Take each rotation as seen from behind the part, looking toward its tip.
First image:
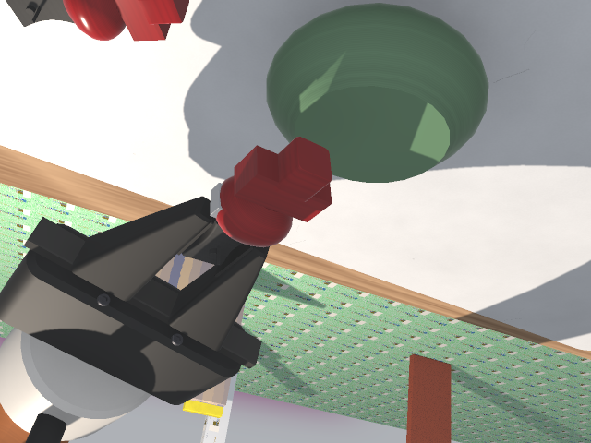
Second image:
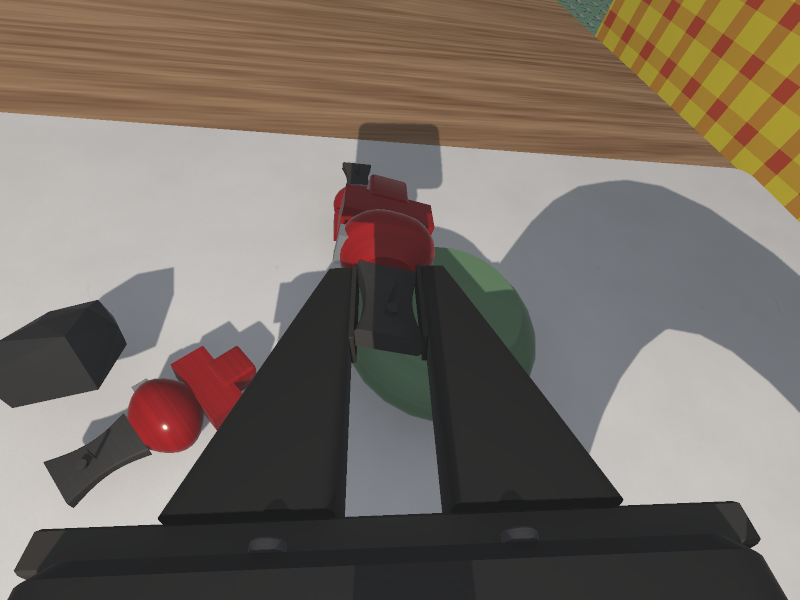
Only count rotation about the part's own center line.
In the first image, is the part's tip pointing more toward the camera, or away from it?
toward

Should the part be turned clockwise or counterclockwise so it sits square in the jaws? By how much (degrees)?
17 degrees counterclockwise
